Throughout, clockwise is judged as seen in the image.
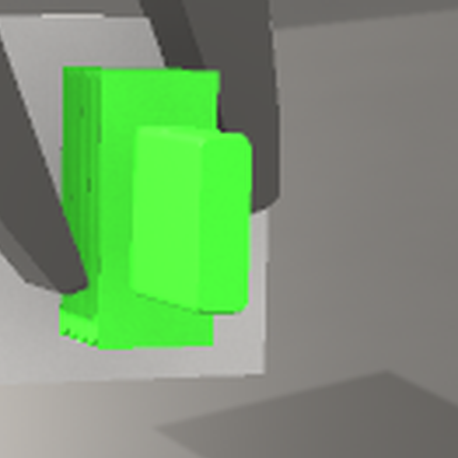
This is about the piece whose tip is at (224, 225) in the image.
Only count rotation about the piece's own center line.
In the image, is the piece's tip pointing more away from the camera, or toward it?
Toward
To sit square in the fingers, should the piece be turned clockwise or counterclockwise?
Counterclockwise
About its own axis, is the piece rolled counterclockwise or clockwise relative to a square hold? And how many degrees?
Clockwise, 22 degrees
